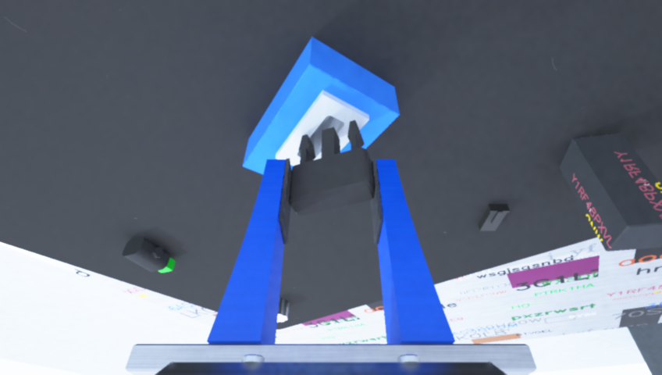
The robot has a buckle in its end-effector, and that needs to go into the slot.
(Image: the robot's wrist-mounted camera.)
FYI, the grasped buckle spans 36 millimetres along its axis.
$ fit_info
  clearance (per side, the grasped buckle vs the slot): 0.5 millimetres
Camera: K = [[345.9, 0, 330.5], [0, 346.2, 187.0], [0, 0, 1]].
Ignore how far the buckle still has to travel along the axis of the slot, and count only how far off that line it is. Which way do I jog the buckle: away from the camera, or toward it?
away
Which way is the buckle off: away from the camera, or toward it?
toward
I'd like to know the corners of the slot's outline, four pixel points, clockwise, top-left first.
[328, 114], [345, 123], [312, 162], [295, 155]
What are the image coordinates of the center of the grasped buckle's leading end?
[331, 134]
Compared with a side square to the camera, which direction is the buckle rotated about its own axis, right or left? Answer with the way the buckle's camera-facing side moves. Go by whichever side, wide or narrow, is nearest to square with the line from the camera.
left
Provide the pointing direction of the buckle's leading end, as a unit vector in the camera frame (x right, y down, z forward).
[0.00, -0.76, 0.65]
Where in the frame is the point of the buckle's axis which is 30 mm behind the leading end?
[331, 188]
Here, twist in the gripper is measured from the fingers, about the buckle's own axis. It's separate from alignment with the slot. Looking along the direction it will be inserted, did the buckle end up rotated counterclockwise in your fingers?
Yes
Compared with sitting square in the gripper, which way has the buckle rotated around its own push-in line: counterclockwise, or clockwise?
It has rotated counterclockwise, by 21 degrees.
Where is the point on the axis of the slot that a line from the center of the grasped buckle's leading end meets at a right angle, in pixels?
[319, 140]
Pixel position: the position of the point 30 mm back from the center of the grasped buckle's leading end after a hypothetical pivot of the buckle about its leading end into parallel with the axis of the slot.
[330, 189]
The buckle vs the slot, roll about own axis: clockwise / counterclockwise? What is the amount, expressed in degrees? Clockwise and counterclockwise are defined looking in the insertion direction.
clockwise, 37°
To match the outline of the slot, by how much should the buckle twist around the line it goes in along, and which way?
Anticlockwise, 37°.
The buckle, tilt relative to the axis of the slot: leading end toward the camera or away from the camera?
away
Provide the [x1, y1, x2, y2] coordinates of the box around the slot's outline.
[295, 114, 345, 162]
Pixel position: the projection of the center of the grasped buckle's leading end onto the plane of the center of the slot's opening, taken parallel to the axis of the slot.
[331, 133]
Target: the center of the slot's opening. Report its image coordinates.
[319, 140]
